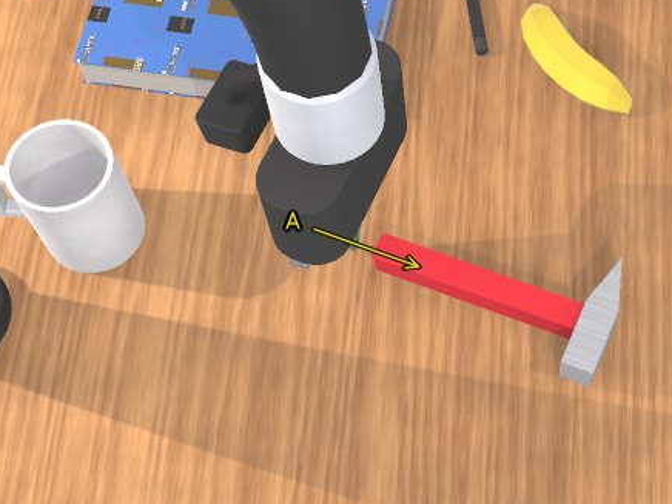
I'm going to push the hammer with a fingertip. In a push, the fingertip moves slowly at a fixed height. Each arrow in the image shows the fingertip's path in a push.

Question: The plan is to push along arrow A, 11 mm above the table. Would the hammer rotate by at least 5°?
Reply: No
